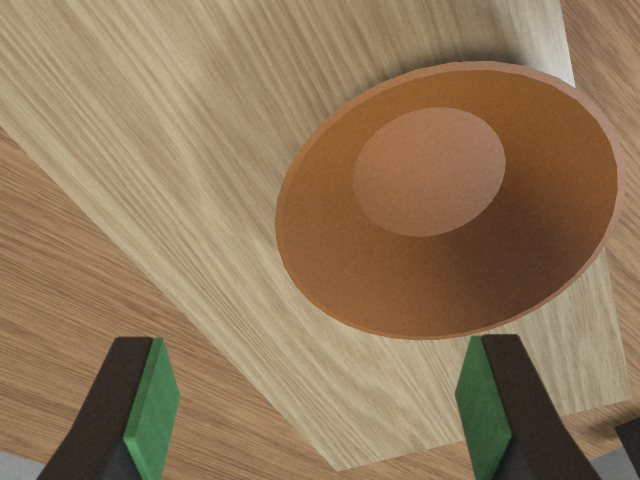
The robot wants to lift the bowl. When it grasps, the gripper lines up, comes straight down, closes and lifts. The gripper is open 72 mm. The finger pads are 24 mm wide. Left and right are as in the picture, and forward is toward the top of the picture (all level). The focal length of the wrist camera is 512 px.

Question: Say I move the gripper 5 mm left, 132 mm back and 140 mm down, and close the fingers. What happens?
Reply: A finger hits the bowl on the way in.
